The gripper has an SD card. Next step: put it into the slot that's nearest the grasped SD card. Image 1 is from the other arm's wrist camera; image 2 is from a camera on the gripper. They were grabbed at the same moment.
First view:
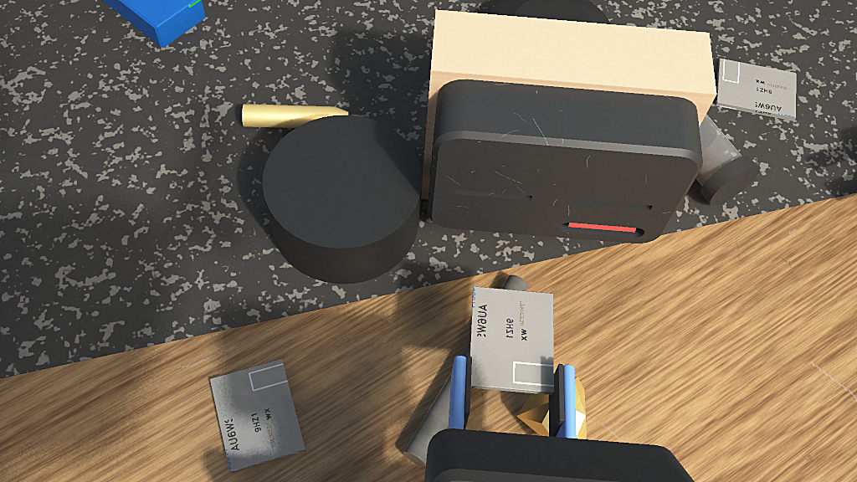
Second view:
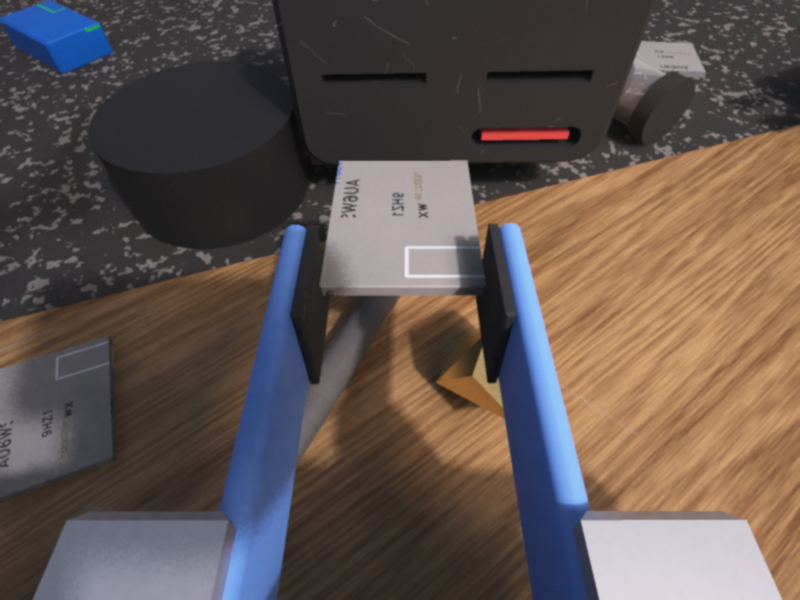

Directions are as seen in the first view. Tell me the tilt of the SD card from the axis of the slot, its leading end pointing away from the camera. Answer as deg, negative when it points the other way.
3
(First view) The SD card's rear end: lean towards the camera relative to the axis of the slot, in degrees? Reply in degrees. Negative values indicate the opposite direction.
3
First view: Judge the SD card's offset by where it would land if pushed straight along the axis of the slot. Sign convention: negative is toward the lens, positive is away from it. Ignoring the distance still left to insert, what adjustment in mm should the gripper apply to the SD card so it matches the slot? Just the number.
0.9
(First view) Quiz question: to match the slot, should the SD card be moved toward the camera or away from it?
Away from it
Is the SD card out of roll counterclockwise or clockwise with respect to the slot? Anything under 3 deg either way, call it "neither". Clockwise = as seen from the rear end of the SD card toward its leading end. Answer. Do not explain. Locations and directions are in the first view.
neither
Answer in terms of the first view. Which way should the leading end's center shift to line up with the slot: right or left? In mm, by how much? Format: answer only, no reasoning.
6.8 mm left
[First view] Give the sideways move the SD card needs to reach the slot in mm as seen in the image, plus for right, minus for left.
-6.8 mm
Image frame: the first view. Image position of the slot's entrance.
[493, 195]
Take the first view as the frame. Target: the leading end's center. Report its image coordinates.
[512, 291]
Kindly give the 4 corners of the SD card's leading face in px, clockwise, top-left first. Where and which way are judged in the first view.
[473, 286], [553, 293], [551, 296], [472, 289]
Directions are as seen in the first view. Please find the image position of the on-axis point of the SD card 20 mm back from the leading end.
[511, 351]
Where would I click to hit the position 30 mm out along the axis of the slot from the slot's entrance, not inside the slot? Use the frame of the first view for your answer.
[490, 277]
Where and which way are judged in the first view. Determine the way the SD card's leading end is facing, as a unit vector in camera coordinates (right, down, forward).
[0.07, -0.84, 0.54]
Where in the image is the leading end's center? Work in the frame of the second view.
[403, 165]
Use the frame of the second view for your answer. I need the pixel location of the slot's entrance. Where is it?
[374, 79]
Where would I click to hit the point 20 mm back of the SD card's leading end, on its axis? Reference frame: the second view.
[402, 236]
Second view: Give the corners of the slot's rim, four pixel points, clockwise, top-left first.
[321, 74], [426, 72], [426, 84], [322, 86]
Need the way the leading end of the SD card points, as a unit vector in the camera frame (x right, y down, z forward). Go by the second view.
[0.01, -0.76, 0.65]
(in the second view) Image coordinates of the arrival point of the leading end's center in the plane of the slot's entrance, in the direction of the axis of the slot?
[402, 71]
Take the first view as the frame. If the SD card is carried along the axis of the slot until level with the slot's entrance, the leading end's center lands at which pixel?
[514, 193]
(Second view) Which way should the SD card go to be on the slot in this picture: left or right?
left
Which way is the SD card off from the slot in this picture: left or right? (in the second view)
right
